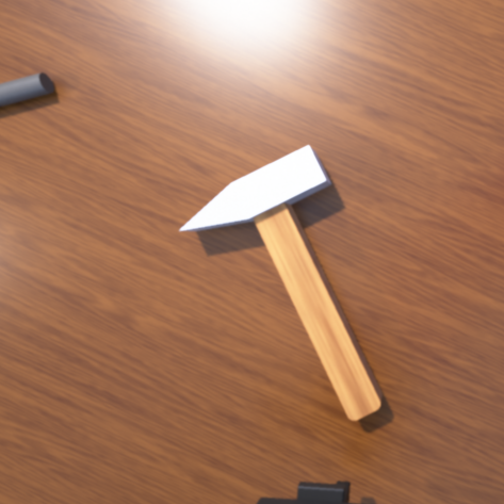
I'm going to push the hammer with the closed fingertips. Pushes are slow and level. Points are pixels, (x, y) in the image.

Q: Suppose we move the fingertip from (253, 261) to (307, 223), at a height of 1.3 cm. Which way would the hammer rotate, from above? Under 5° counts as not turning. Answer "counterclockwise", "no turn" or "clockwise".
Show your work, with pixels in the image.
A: In the image, it goes mostly right.
The center of mass is at (272, 202).
The push's line passes below the center of mass.
Pushing right, below the center of mass, turns it counterclockwise.
Answer: counterclockwise
